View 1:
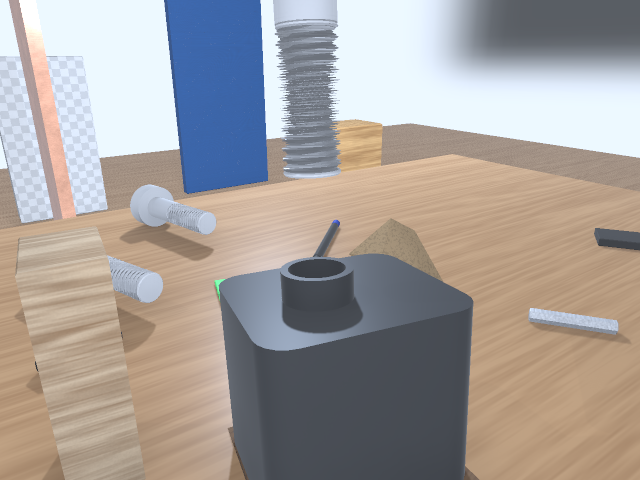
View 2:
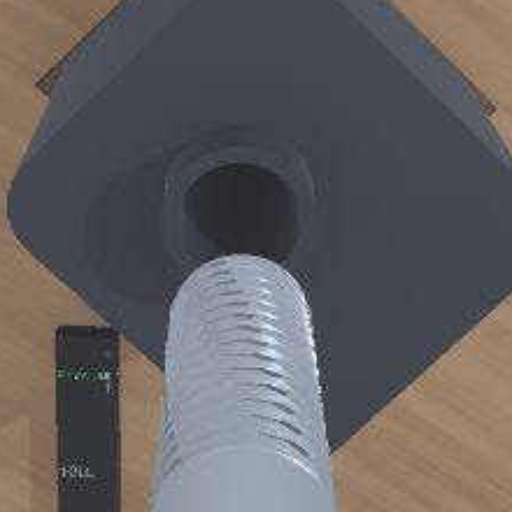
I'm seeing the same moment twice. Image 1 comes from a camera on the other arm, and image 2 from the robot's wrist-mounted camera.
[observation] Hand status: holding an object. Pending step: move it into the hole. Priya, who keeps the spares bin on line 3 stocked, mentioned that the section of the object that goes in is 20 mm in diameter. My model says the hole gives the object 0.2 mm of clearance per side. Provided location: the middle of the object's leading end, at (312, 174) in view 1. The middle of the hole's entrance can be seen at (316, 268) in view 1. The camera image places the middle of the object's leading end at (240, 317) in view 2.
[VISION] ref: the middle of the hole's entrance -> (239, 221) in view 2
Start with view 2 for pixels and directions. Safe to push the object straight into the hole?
Yes. It's lined up and straight, so slide it straight in.
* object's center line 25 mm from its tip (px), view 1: (309, 96)
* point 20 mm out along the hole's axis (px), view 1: (314, 212)
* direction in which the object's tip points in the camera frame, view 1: [0.04, 0.96, 0.28]
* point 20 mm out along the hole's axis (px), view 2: (240, 275)
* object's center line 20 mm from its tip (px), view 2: (241, 394)
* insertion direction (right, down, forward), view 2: [-0.02, -0.20, 0.98]
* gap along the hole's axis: 33 mm
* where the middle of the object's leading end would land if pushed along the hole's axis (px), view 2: (239, 221)
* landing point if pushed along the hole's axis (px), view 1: (316, 268)
